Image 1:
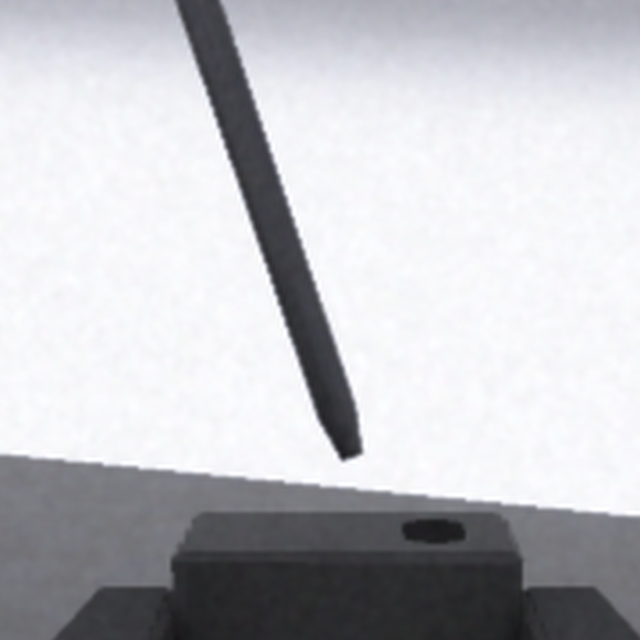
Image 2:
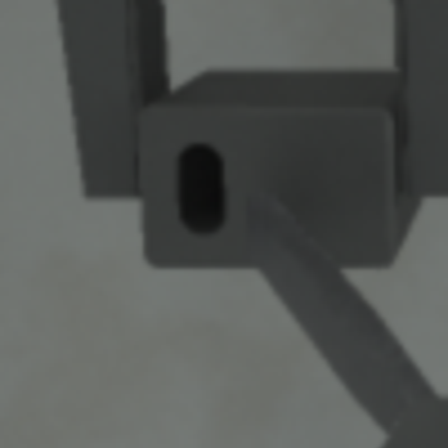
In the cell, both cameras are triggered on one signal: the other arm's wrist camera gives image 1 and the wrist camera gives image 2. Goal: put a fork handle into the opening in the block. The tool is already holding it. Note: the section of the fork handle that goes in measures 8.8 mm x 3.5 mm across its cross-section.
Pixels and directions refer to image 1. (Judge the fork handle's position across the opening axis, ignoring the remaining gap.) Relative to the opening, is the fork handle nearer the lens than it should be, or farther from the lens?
Farther

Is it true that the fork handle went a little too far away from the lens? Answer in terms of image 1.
Yes

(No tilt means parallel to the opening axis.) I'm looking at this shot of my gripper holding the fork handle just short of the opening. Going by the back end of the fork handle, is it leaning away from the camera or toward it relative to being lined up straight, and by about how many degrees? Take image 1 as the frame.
Away from the camera, 3.4°

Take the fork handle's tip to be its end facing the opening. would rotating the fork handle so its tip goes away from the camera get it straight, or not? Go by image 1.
yes

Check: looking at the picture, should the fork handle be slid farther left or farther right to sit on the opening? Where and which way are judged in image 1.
Farther right

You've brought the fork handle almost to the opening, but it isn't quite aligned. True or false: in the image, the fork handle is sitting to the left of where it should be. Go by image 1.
True

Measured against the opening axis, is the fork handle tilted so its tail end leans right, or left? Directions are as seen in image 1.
left

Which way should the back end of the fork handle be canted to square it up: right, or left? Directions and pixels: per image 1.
It should be canted right.
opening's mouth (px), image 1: (433, 530)
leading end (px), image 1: (352, 456)
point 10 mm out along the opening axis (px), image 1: (435, 416)
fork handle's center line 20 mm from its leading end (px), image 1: (277, 234)
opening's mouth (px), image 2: (201, 189)
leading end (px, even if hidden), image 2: (256, 220)
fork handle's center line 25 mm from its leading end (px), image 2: (300, 275)
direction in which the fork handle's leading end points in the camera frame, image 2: [-0.33, -0.33, 0.89]
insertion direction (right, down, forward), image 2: [-0.01, -0.28, 0.96]
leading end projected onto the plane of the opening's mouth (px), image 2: (264, 211)
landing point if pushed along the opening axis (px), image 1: (352, 525)
